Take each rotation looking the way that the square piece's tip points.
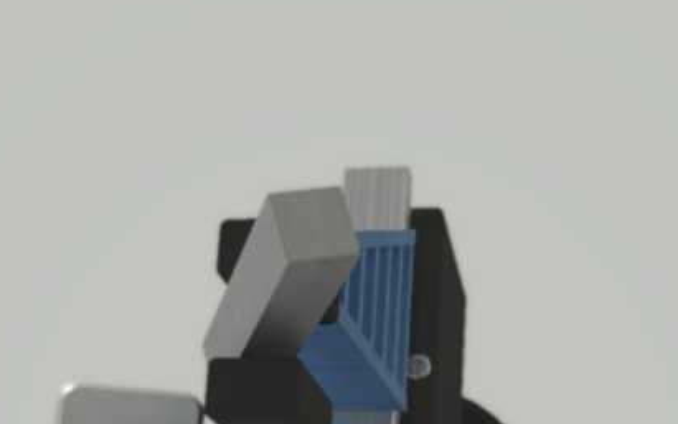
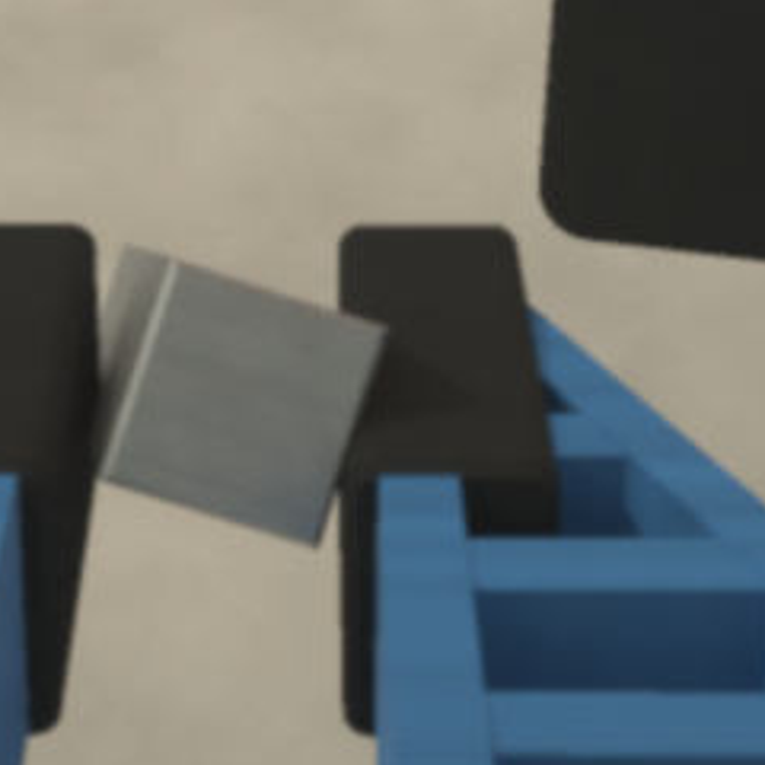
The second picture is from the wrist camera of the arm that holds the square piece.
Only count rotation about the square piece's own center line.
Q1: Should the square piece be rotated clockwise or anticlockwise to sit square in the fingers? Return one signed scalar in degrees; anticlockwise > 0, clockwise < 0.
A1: 18
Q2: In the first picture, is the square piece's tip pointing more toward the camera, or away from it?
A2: toward
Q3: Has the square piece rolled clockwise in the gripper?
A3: yes
